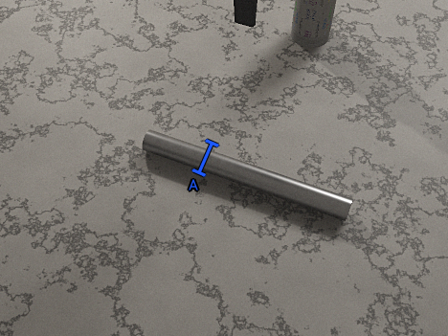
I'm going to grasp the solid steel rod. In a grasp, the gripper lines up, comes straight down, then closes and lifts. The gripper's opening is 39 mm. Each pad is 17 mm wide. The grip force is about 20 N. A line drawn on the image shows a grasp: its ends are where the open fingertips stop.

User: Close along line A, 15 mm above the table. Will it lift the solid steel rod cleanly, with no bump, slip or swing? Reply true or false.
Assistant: false
